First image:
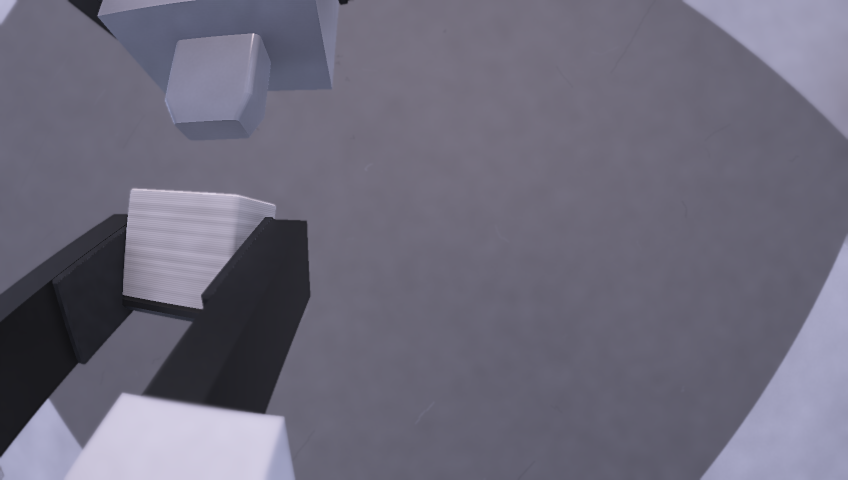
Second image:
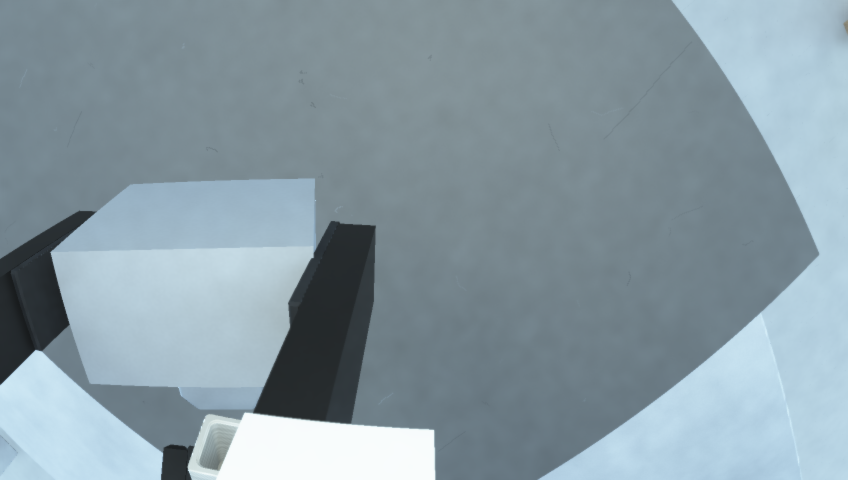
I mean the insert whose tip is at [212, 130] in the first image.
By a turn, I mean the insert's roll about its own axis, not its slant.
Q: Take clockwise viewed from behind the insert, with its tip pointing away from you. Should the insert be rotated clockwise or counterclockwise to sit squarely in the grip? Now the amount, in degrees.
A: 12.0° clockwise

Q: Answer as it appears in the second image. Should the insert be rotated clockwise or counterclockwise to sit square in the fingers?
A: clockwise

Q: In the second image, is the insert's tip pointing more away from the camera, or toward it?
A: away

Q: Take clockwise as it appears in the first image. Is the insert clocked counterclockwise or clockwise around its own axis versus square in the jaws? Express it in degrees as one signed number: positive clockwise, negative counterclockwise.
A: 12.0

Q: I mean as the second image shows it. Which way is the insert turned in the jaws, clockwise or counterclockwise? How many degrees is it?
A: 12.0° counterclockwise
